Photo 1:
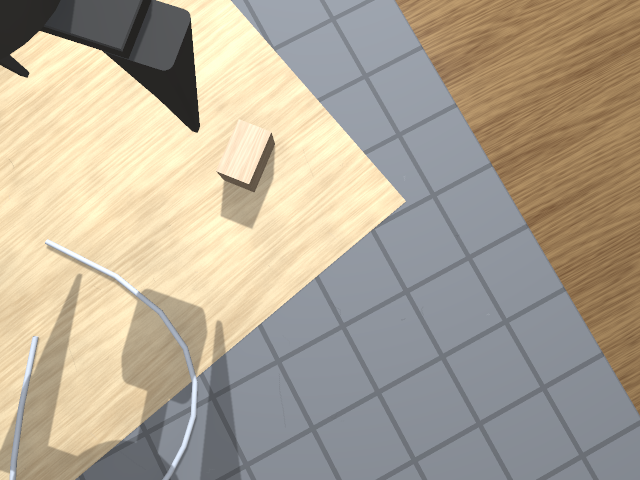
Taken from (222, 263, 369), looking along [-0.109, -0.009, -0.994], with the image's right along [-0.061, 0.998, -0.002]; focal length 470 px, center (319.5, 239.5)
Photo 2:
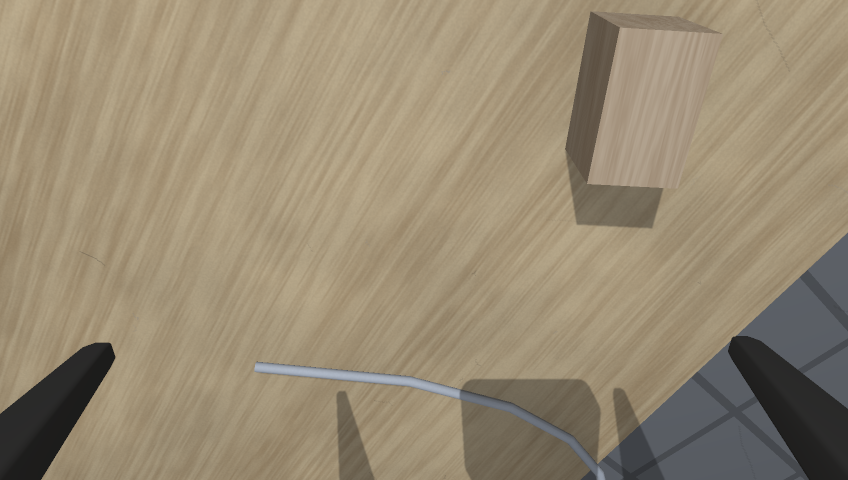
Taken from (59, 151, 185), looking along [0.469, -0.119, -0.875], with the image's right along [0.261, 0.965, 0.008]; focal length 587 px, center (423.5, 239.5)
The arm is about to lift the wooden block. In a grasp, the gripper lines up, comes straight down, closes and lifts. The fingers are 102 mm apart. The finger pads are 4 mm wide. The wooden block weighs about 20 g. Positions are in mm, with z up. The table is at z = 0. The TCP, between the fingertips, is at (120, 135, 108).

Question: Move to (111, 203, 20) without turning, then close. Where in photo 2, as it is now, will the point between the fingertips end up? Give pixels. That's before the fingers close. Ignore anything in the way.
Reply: (651, 65)

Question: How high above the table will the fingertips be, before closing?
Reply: 20 mm

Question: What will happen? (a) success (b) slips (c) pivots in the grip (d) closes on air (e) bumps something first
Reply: a

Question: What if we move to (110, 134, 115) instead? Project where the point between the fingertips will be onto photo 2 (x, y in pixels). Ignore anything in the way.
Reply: (400, 325)

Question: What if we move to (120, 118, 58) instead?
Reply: (354, 228)
